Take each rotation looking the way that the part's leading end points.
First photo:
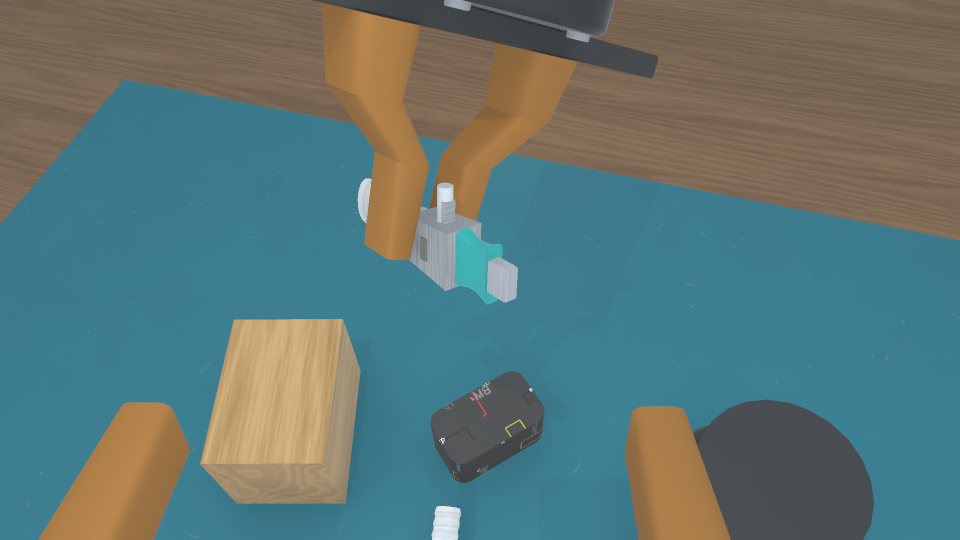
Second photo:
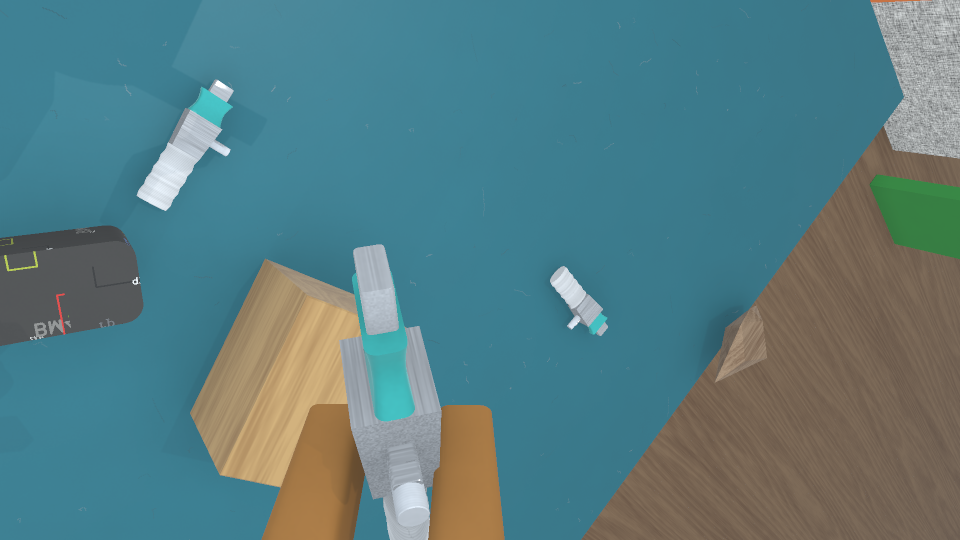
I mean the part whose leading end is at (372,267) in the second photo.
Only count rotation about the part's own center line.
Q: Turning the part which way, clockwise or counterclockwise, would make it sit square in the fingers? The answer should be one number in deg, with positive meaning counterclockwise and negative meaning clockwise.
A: 15
